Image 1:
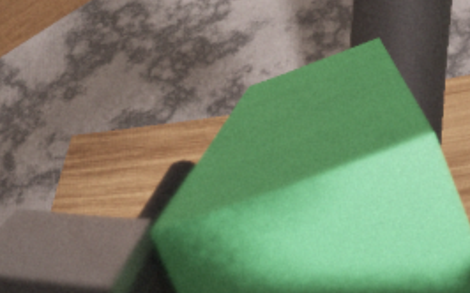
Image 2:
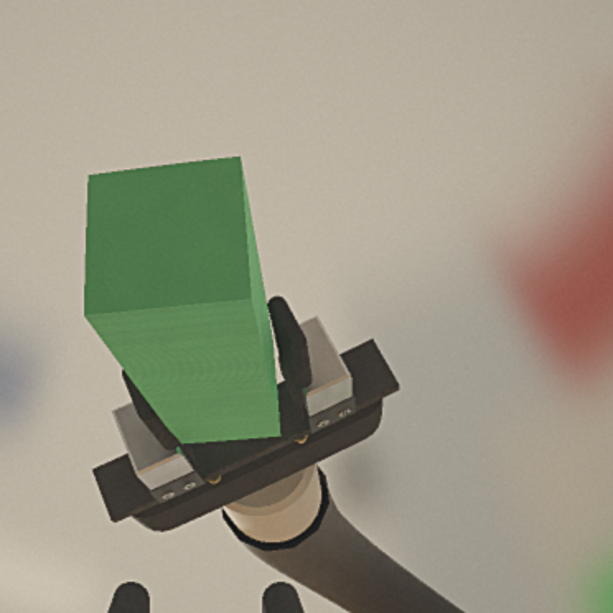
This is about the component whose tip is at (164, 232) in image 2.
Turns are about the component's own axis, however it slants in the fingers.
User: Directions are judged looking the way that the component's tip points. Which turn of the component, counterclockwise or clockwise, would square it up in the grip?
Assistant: Clockwise

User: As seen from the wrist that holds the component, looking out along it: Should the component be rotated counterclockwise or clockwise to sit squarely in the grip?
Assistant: Clockwise
